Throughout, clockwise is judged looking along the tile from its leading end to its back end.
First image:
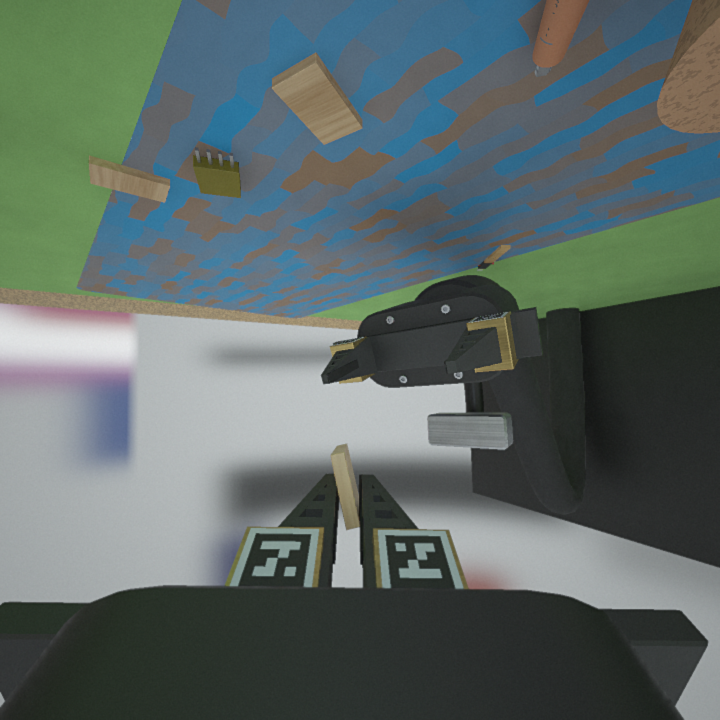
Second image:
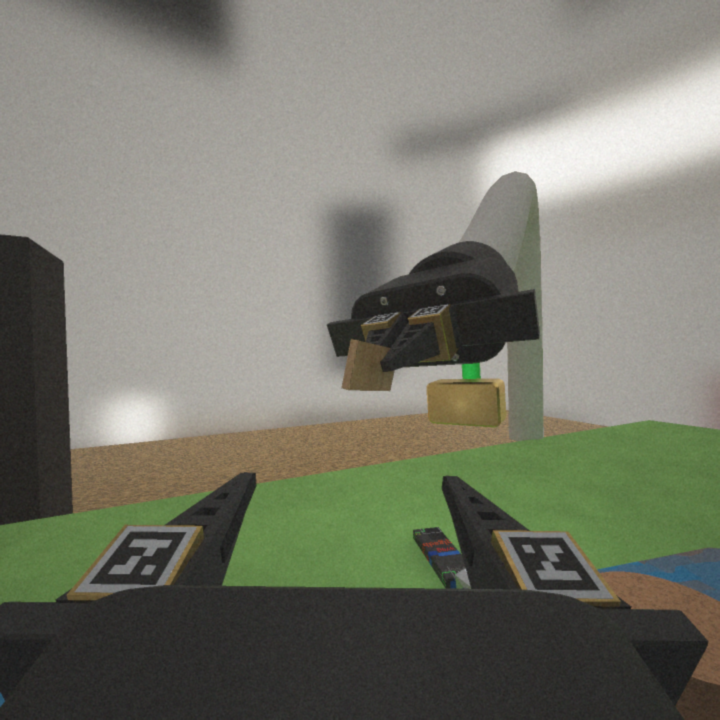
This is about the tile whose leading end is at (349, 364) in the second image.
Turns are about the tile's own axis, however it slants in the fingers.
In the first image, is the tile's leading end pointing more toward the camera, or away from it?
away
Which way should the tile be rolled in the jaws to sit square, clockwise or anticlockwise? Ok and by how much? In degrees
anticlockwise, 14°
